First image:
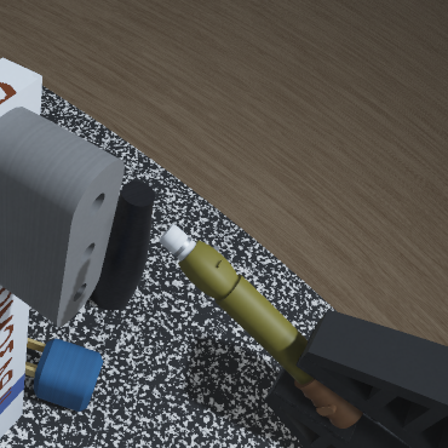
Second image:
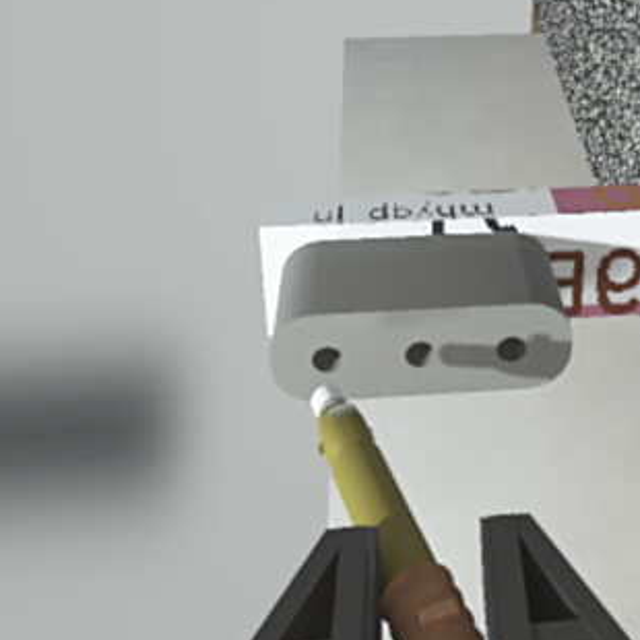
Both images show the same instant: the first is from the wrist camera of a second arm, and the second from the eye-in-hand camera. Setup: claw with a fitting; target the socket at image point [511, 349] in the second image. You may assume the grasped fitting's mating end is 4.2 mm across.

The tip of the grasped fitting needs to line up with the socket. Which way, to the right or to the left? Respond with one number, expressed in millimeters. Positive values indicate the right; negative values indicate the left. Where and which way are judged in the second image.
28
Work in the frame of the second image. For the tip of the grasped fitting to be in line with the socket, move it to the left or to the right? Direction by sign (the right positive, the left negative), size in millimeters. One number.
28
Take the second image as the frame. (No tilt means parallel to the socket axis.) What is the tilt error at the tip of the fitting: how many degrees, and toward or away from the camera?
3° away from the camera
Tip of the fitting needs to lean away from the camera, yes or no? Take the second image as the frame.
No
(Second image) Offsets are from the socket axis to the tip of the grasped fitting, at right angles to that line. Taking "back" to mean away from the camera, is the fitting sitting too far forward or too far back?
too far forward
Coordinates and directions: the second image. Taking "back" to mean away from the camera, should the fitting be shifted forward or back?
back
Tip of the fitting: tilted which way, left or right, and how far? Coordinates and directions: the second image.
18° to the left
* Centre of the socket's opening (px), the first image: [79, 292]
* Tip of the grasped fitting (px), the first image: [165, 232]
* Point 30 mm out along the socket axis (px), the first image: [193, 373]
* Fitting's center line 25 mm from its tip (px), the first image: [267, 325]
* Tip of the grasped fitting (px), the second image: [325, 396]
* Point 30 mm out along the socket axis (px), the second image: [543, 496]
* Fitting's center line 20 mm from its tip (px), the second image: [368, 489]
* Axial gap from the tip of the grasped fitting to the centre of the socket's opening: 13 mm
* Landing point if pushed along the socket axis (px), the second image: [329, 340]
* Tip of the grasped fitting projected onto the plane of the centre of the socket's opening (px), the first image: [107, 195]
